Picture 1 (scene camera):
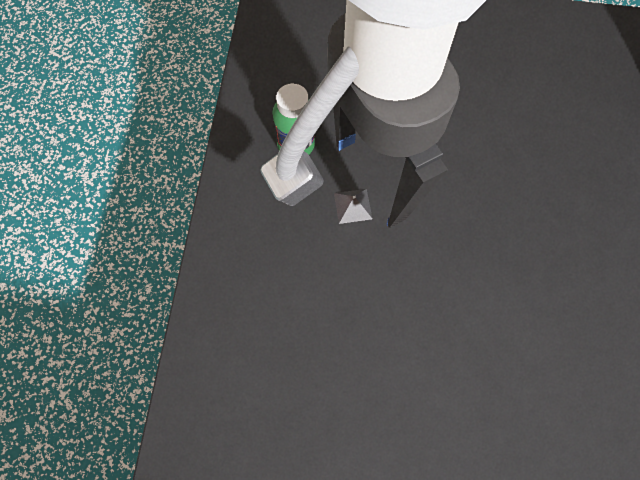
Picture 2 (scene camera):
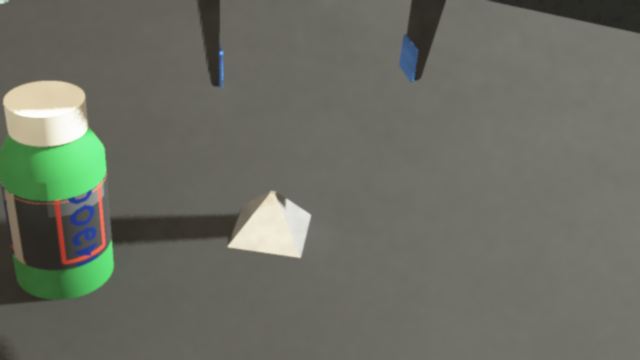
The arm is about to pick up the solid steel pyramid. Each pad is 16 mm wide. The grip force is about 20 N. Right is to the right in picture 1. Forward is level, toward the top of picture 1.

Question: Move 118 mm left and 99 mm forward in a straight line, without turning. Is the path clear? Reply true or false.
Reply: false
